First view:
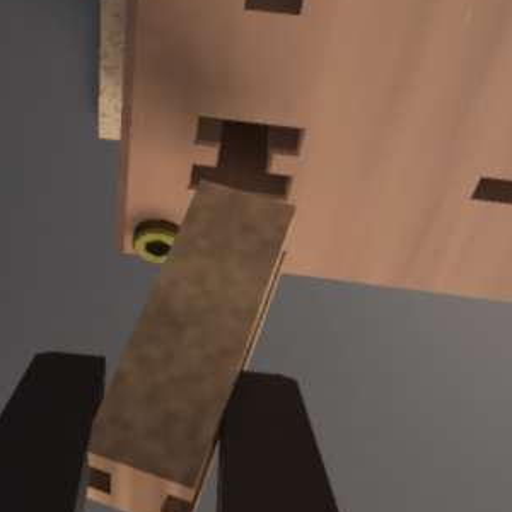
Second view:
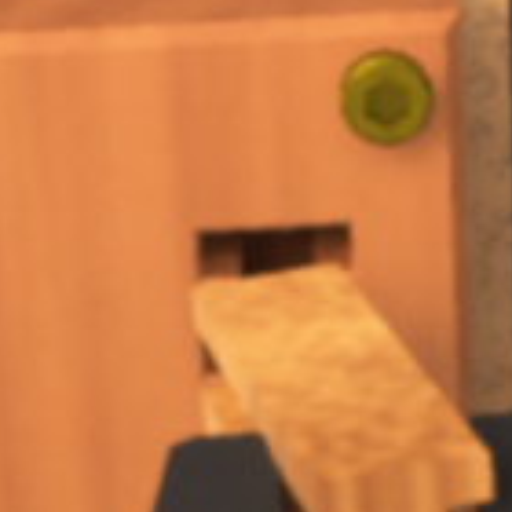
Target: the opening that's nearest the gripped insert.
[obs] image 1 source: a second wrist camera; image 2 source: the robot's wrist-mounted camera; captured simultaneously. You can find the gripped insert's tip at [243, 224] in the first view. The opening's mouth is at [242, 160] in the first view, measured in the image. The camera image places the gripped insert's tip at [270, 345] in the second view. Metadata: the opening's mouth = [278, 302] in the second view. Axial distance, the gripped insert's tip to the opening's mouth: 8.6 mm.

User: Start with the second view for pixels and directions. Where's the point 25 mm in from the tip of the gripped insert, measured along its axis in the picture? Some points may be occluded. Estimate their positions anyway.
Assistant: [373, 500]
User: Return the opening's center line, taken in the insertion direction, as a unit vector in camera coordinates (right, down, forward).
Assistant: [-0.04, -0.24, 0.97]
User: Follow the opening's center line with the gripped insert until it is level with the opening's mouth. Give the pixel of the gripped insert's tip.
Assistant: [269, 297]
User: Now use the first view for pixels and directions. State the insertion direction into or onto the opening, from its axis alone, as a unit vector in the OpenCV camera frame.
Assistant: [0.14, -0.81, 0.56]
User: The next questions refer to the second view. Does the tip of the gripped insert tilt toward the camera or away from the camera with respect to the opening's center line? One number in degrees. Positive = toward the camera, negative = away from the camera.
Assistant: -1
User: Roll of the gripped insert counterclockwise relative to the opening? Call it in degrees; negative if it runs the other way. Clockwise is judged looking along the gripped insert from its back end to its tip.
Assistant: +2
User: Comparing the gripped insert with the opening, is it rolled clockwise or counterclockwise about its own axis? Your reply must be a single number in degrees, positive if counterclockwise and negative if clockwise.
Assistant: +2
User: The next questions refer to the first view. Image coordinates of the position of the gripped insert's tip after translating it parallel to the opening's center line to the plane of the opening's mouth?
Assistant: [248, 163]
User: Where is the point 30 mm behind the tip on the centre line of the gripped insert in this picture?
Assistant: [144, 472]
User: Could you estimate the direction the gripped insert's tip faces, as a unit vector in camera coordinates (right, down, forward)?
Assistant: [0.36, -0.77, 0.52]
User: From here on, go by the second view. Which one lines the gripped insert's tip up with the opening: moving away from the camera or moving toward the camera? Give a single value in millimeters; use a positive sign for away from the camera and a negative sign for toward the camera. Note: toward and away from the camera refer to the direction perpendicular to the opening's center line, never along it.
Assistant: +0.4
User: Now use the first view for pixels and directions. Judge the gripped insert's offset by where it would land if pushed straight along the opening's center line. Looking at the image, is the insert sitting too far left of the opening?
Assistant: No
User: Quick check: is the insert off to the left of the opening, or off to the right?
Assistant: It's off to the right.
